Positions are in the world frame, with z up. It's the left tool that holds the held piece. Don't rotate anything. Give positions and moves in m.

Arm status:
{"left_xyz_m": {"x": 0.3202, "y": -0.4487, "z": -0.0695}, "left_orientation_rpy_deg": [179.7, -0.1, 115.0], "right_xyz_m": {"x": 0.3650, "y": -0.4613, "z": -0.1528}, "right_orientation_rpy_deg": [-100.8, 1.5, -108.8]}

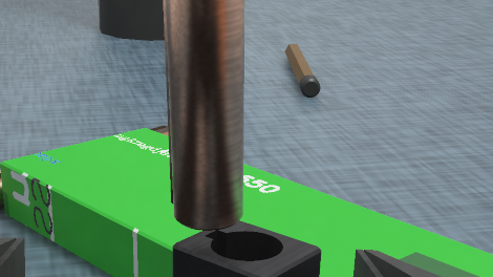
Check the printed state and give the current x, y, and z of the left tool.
{"x": 0.3202, "y": -0.4487, "z": -0.0695}

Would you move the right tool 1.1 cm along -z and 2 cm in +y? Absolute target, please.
{"x": 0.3650, "y": -0.4413, "z": -0.1638}

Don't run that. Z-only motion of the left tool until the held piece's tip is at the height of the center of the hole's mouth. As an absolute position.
{"x": 0.3202, "y": -0.4487, "z": -0.0730}
